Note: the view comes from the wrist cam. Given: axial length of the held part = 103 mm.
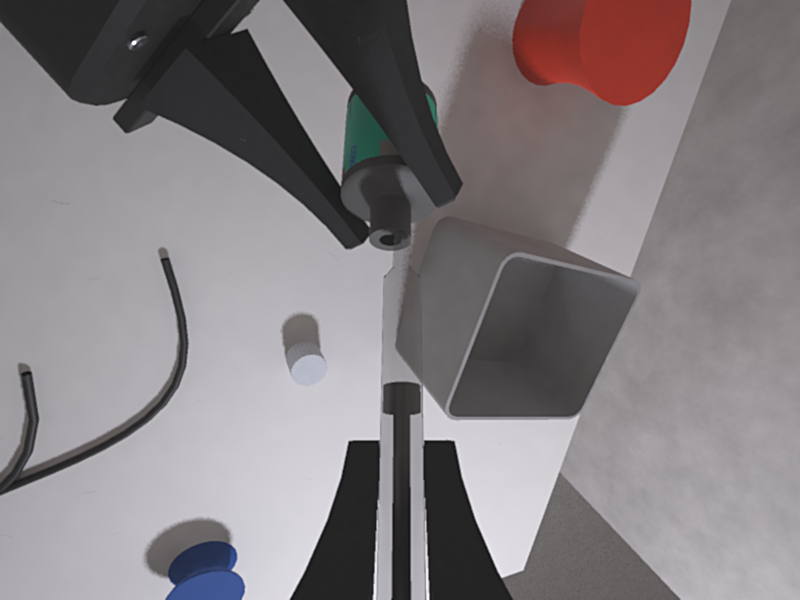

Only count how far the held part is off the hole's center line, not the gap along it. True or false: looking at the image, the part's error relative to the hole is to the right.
True

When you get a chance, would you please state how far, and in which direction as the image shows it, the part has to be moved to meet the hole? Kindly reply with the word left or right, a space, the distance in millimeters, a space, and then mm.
left 3.3 mm

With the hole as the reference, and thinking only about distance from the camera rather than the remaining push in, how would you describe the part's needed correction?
Further from the camera

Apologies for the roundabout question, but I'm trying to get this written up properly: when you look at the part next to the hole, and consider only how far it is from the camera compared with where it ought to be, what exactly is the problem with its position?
It's too close to the camera
